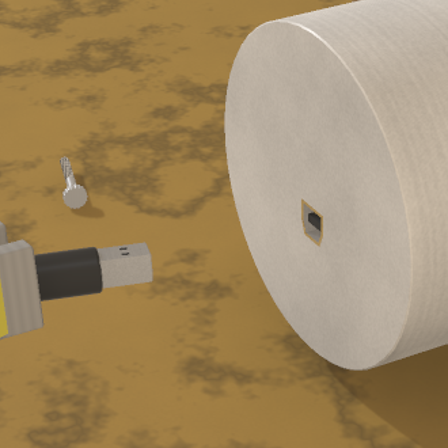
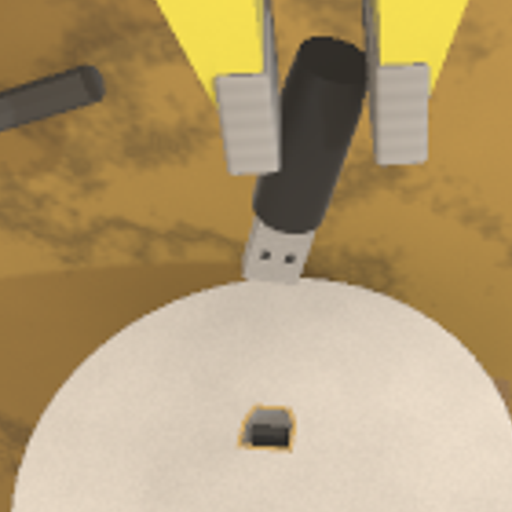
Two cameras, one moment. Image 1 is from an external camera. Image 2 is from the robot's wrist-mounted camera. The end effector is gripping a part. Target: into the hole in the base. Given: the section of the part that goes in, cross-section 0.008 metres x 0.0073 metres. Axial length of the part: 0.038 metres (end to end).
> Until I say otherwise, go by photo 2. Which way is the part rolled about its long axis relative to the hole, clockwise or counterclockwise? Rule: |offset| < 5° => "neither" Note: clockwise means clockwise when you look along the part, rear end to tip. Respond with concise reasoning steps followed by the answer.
Across its tip, its midline runs from (242, 260) to (295, 268)
Matched to the hole, that would run from (243, 257) to (295, 271)
So it's rolled about 10° counterclockwise
So: counterclockwise
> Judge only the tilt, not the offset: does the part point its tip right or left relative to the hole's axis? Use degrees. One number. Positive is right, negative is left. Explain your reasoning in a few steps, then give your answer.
Tip at (269, 264)
30 mm back along its center line: (318, 110)
If it were straight, that would be at (248, 103)
The difference has a component of 68.0 px right
At about 7.81 px/mm, that's 68.0 / 7.81 = 8.7 mm
Its rear end leans asin(8.7 / 30) = 17° that way, so its tip points left
So: -17
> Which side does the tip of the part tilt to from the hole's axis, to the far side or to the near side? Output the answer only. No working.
far side
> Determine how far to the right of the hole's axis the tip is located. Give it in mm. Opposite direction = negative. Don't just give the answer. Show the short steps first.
Tip at (269, 264), hole at (268, 427)
Gap along the axis ≈ 41.7 mm
Pushed straight in, it lands at (290, 426)
Its miss has a component of 21.5 px right
Scale that way ≈ 5.71 px/mm
Offset = 21.5 / 5.71 = 3.8 mm
So: 3.8
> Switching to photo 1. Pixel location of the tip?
(150, 262)
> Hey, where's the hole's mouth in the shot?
(312, 224)
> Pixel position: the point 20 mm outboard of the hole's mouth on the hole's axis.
(239, 244)
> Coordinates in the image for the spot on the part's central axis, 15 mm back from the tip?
(86, 271)
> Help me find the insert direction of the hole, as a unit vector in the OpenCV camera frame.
[0.91, -0.22, 0.36]
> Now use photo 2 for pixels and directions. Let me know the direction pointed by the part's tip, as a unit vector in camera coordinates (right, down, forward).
[-0.27, 0.71, 0.65]
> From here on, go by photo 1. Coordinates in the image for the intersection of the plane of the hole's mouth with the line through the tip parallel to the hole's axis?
(304, 219)
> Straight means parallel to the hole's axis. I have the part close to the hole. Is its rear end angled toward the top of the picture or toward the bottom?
Top
